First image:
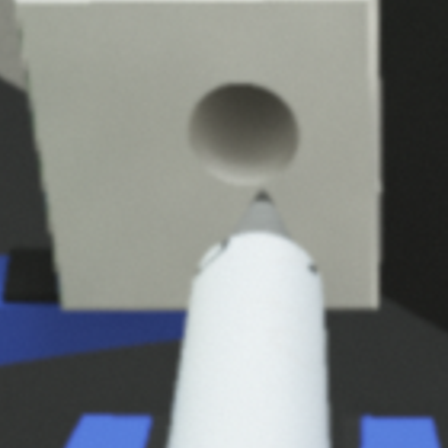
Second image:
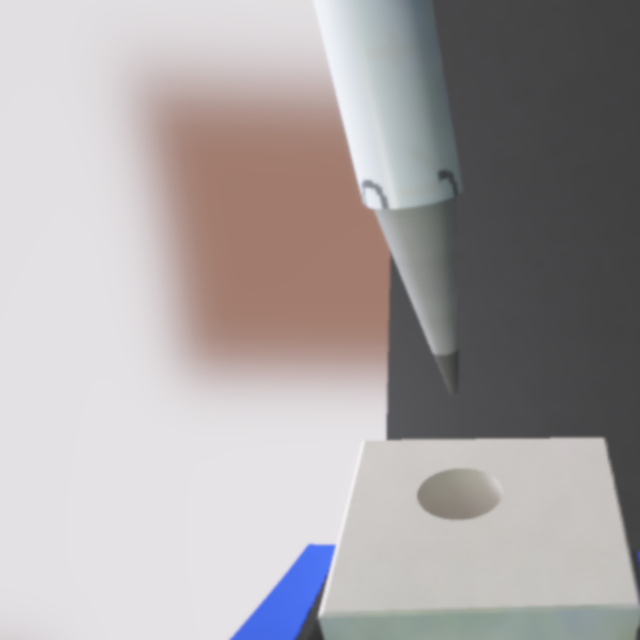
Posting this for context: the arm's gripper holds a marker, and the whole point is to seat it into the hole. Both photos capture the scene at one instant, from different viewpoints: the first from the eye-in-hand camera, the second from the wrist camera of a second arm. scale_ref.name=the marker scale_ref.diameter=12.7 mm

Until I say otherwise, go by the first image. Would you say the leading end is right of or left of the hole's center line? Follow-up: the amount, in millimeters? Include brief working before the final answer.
Leading end at (263, 195), hole at (243, 134)
Gap along the axis ≈ 16.4 mm
Pushed straight in, it lands at (273, 134)
Its miss has a component of 29.0 px right
Scale that way ≈ 8.08 px/mm
Offset = 29.0 / 8.08 = 3.6 mm
Answer: right, 3.6 mm
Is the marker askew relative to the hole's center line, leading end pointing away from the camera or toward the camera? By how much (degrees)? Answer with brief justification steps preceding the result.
If it were straight, the marker would be seen about 28° from end-on
It's seen about 20° from end-on
Its rear end leans 28 - 20 = 8° toward the camera, so its leading end points away from the camera
Answer: away, 8°
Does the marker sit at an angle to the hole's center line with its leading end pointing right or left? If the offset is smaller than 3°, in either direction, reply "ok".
ok
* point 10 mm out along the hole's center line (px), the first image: (236, 170)
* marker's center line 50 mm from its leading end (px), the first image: (251, 400)
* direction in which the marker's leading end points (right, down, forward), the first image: [-0.06, -0.44, 0.89]
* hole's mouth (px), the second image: (460, 493)
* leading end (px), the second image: (454, 392)
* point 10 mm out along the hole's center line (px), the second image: (456, 441)
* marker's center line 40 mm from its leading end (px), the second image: (390, 84)
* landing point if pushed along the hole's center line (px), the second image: (460, 479)
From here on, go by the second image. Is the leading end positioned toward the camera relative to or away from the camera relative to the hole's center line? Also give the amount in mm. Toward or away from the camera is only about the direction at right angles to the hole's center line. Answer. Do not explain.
away, 3.7 mm
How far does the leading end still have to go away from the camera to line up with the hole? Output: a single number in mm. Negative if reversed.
-3.7
